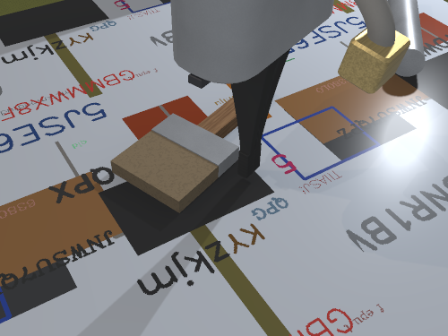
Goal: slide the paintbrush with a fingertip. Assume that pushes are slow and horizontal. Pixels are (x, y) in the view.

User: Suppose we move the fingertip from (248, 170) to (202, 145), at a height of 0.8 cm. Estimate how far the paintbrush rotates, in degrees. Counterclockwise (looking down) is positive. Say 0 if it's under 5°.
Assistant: 0
